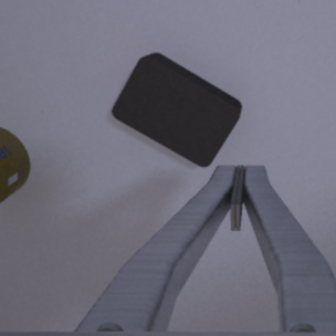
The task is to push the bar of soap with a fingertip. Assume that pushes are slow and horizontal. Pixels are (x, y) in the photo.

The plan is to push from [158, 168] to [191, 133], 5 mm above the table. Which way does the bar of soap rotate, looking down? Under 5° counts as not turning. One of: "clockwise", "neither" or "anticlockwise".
anticlockwise
